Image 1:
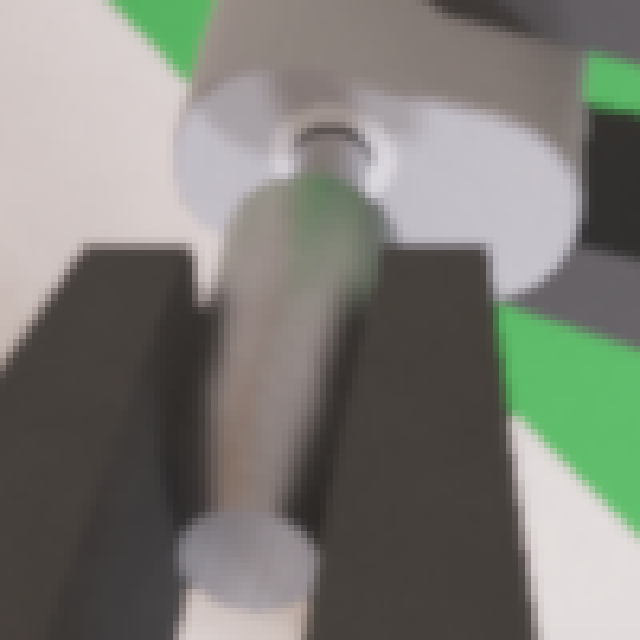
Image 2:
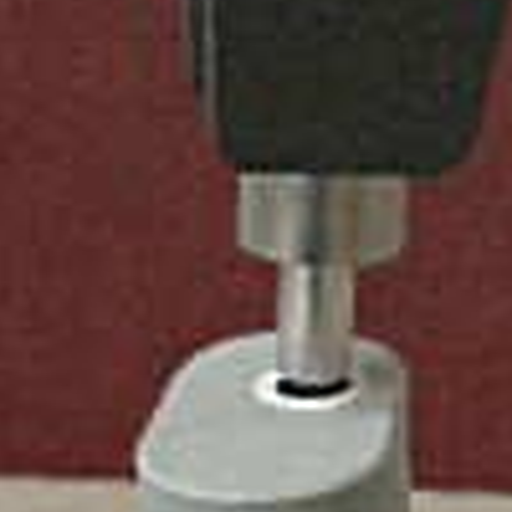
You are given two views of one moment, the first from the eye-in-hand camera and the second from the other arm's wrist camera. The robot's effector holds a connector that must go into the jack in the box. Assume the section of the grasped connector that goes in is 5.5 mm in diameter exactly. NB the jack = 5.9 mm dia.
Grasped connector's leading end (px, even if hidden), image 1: (332, 161)
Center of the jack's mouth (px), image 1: (333, 156)
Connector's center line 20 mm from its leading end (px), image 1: (295, 331)
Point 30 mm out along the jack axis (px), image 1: (273, 460)
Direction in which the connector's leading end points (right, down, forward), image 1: [-0.01, -0.60, 0.80]
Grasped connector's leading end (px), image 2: (311, 379)
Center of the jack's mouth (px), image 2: (312, 385)
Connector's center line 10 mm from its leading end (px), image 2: (319, 253)
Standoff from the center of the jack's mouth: 0.5 mm
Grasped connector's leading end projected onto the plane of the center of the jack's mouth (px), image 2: (312, 385)
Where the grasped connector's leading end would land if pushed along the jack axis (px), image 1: (333, 157)
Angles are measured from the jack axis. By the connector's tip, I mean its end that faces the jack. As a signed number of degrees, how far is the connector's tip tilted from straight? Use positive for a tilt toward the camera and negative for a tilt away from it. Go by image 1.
-5°
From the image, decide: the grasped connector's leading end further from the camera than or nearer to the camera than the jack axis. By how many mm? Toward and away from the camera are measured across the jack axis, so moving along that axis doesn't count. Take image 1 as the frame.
0.1 mm further
